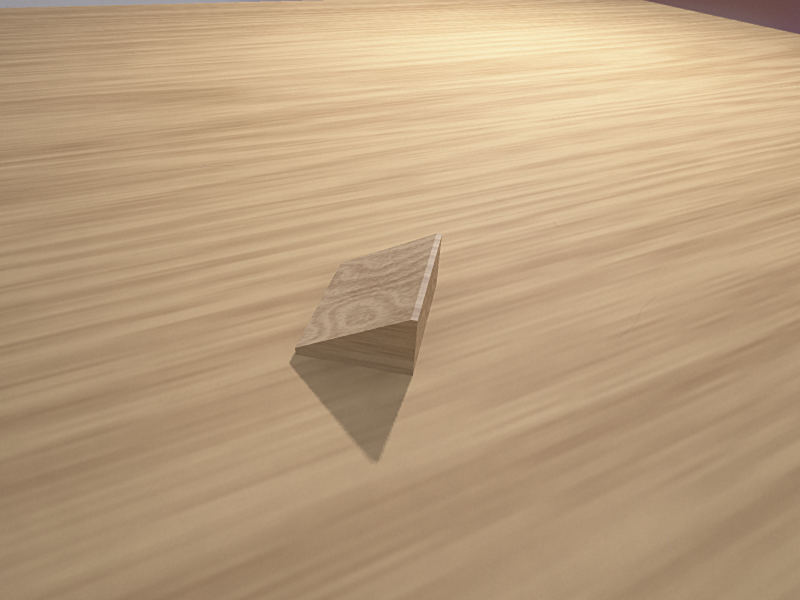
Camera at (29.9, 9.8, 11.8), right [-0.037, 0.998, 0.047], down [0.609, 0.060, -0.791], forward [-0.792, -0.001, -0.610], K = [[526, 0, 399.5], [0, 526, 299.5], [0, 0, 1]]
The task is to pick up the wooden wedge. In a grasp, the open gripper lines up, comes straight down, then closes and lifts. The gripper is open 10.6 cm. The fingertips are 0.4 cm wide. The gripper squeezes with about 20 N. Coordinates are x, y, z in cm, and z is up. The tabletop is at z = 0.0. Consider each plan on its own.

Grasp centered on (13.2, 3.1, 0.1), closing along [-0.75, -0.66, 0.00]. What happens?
A finger hits the wooden wedge on the way in.

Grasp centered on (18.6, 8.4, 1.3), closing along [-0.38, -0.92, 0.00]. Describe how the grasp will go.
The fingers miss it, and close on air.
